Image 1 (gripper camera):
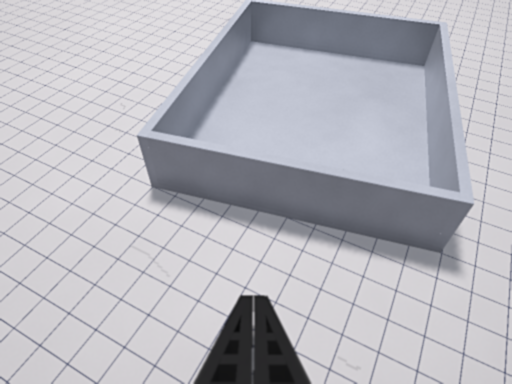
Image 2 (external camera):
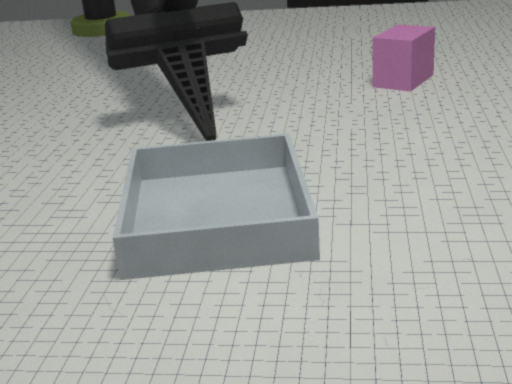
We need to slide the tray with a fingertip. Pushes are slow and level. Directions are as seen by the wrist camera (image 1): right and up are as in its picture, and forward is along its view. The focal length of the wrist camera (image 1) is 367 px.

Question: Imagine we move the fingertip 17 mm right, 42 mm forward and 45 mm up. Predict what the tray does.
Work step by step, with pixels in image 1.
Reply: The push goes from (253, 307) to (295, 166).
In image 1, it goes mostly up.
The center of mass is at (317, 102). Projected to the push's height, it's at (319, 95).
The push's line passes through the center of mass.
Pushing up, through the center of mass, slides it with almost no turn.
Answer: It slides along with almost no turn.

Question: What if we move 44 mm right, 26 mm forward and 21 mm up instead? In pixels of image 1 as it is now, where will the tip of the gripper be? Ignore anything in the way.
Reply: (372, 228)

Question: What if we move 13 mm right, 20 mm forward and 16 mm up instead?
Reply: (289, 243)

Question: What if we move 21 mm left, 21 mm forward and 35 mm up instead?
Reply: (194, 190)

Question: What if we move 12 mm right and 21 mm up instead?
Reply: (294, 236)
